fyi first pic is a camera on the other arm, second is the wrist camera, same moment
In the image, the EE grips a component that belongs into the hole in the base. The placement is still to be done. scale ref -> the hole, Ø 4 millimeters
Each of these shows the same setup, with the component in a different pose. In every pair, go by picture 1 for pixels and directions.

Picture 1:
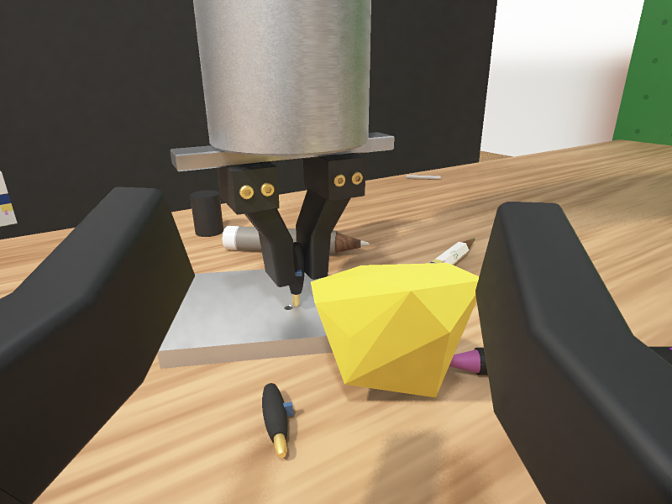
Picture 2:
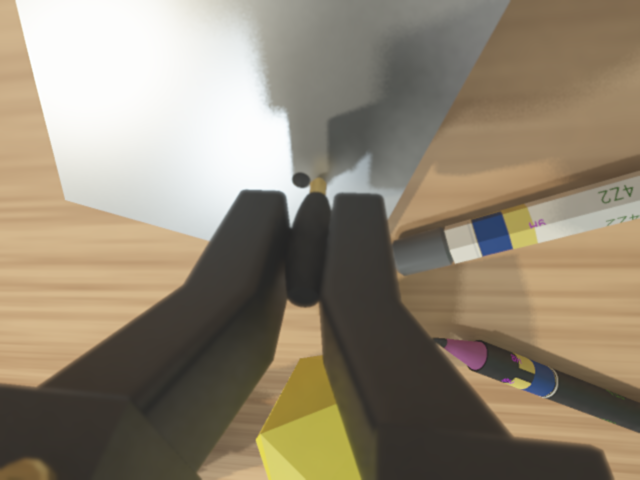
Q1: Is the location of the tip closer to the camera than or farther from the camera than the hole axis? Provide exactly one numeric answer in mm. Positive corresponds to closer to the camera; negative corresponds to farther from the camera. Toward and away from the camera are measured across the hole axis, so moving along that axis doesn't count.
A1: -1.3

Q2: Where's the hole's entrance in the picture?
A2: x=288, y=307

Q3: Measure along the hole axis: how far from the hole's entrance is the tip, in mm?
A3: 0.2 mm

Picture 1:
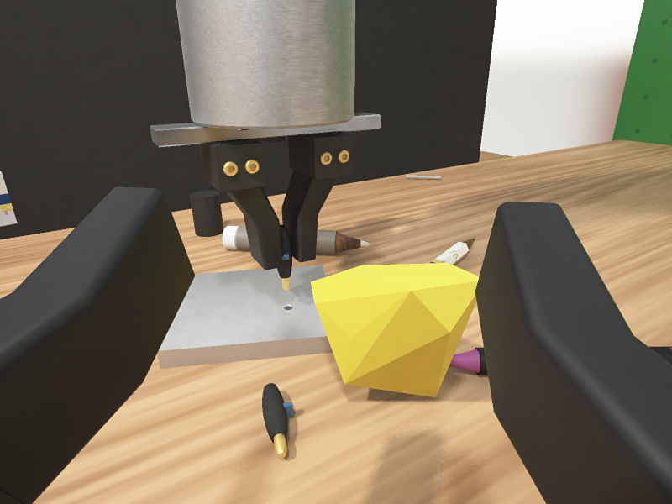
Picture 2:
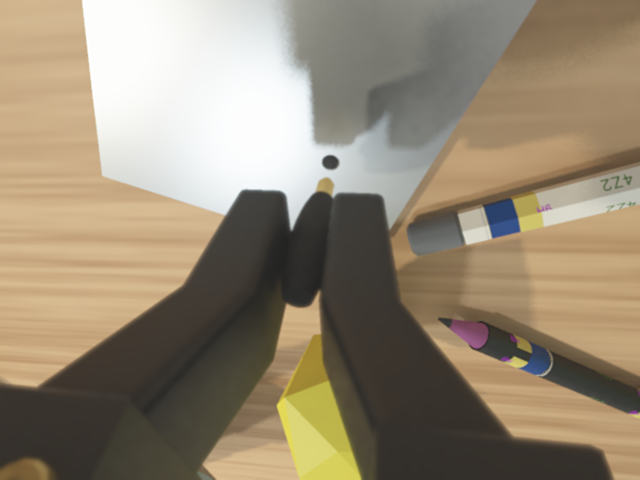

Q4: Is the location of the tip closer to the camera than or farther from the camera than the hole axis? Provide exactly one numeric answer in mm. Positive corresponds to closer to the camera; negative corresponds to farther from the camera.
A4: -1.1

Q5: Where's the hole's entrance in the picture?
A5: x=288, y=307

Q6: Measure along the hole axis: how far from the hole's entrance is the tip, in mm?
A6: 9.0 mm
